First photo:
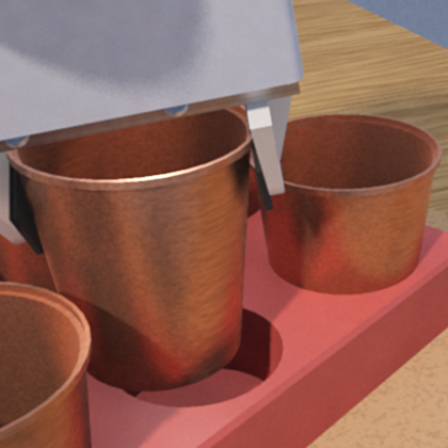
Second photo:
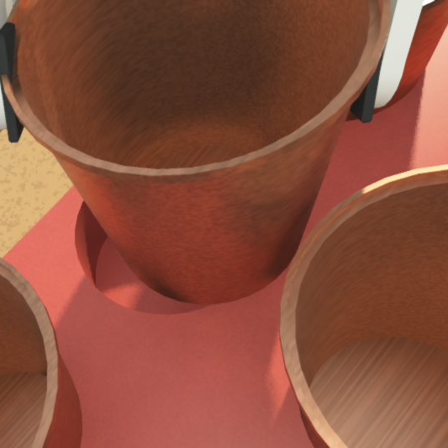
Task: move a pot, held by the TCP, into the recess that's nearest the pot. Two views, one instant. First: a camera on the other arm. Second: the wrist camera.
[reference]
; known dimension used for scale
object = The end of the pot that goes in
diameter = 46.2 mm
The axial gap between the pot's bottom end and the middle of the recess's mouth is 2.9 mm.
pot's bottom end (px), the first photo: (160, 341)
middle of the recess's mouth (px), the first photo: (195, 350)
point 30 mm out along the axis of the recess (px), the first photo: (186, 260)
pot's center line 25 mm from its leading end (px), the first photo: (150, 266)
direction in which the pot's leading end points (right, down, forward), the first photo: [0.02, 0.85, 0.53]
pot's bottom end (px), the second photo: (207, 219)
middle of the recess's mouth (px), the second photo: (168, 224)
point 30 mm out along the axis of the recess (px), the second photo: (152, 154)
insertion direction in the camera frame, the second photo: [0.22, 0.46, 0.86]
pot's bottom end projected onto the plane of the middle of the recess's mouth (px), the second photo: (207, 225)
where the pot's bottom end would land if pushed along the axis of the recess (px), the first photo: (161, 349)
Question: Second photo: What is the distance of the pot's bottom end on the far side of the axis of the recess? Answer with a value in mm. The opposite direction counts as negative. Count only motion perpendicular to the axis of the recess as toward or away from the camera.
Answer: -2
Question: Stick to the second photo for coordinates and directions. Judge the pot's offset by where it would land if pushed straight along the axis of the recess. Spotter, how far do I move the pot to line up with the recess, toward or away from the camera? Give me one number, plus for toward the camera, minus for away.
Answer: -2 mm
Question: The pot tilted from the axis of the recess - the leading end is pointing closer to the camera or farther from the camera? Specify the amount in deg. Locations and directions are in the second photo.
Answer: 0°
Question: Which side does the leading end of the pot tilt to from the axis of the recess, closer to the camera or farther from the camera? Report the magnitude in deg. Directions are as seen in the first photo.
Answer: 0°
